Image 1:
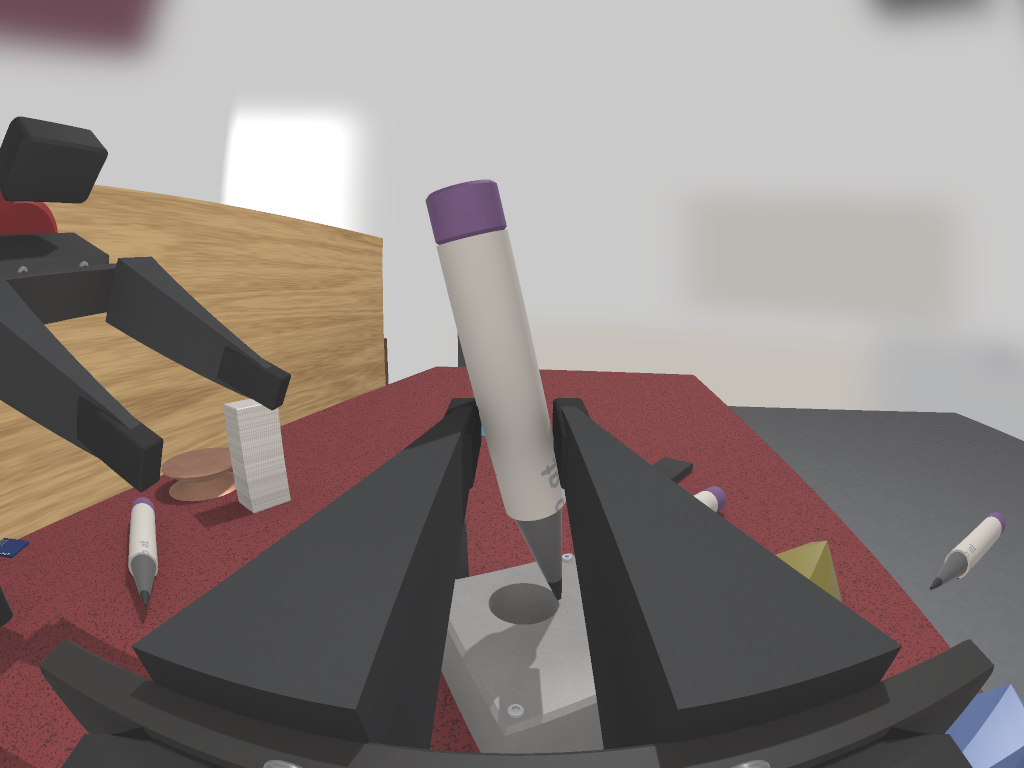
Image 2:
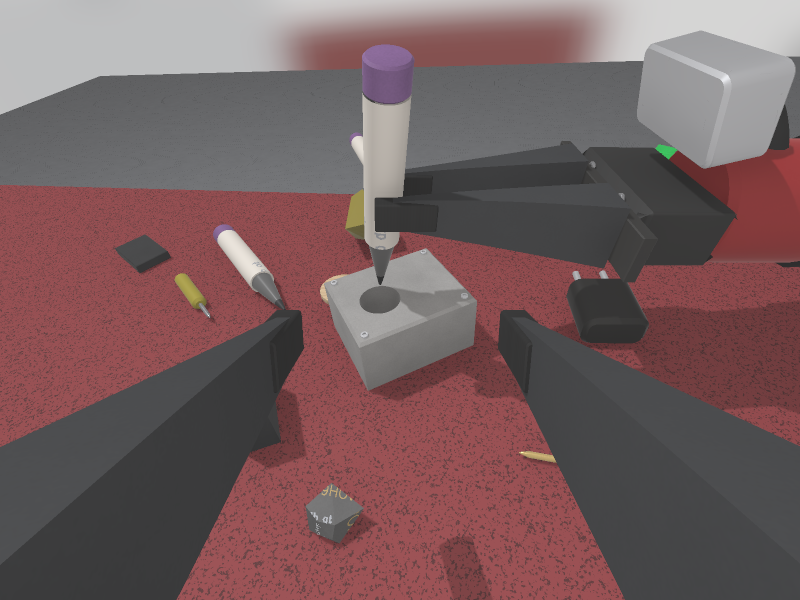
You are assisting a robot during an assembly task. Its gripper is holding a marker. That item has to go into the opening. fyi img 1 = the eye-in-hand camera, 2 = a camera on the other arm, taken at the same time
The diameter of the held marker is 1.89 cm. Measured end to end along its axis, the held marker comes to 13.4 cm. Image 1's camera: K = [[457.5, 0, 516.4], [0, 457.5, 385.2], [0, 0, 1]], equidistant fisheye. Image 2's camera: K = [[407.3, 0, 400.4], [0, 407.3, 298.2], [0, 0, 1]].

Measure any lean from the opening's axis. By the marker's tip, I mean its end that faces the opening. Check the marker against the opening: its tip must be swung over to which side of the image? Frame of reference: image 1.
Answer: Left
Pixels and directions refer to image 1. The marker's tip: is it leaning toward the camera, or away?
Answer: away
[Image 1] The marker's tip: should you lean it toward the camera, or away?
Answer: toward
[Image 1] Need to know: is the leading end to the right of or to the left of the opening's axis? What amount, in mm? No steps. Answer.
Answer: Right, 12 mm
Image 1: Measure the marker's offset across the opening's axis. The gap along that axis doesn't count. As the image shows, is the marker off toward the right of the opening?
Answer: Yes
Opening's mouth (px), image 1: (523, 602)
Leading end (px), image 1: (558, 598)
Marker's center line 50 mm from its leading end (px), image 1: (530, 479)
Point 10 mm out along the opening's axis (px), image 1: (523, 580)
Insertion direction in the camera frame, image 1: [0.00, 0.98, 0.18]
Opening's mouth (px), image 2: (379, 299)
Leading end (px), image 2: (380, 283)
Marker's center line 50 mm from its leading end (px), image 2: (382, 225)
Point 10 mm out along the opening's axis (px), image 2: (378, 286)
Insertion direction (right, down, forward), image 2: [0.06, 0.74, 0.67]
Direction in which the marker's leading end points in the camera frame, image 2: [-0.06, 0.58, 0.81]
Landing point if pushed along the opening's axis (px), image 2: (380, 286)
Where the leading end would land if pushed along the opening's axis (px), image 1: (558, 602)
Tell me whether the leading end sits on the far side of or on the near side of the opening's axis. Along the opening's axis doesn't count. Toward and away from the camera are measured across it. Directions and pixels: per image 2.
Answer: Far side
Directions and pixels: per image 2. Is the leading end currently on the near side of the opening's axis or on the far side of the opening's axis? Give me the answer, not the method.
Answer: Far side
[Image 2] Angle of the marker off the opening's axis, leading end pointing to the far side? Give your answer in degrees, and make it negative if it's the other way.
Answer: 13
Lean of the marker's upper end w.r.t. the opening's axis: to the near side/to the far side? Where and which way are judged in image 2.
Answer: Near side
